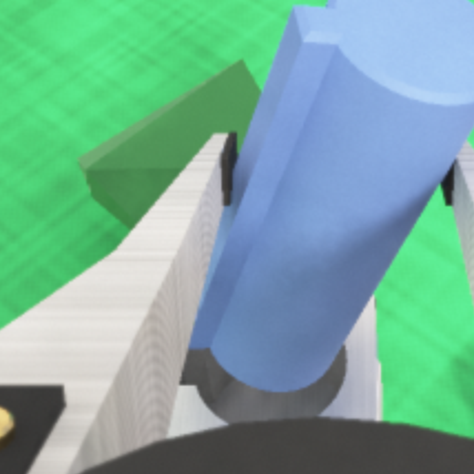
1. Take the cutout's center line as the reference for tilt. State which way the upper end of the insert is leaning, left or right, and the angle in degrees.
Right, 18 degrees
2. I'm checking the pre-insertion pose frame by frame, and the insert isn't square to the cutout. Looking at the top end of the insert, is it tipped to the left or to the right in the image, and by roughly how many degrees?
To the right, about 18°
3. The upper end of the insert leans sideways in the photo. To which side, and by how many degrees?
Right, 18°
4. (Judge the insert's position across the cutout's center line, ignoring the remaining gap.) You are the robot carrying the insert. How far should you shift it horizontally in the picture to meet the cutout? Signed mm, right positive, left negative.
-0.7 mm
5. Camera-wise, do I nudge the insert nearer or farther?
nearer
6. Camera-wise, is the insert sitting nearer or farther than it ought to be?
farther
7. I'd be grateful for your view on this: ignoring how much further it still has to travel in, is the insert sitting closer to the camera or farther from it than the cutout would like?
farther
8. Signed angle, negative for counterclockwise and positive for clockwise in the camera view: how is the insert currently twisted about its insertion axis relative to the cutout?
-13°
